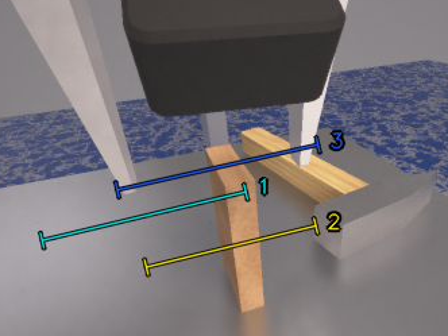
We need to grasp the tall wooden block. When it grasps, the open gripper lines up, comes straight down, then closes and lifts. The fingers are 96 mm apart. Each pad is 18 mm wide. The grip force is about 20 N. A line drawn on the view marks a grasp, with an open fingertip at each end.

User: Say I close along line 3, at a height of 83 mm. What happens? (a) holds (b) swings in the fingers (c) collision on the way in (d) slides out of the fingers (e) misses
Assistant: e
